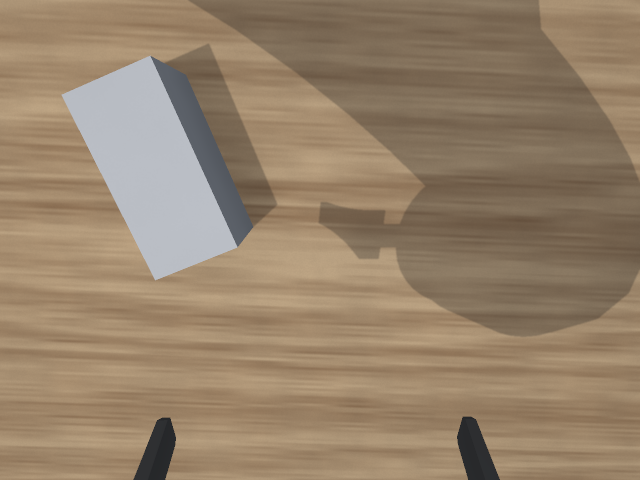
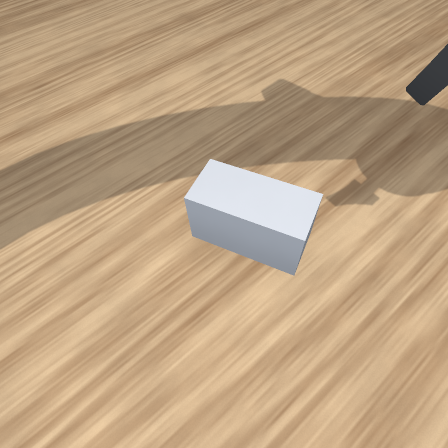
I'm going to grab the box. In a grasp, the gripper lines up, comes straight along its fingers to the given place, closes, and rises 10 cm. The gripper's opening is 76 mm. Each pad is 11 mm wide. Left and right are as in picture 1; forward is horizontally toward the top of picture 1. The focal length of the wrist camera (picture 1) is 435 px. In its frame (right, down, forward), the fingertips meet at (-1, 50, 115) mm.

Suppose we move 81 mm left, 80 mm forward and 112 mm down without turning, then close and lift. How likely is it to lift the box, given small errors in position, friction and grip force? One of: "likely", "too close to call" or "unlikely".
likely
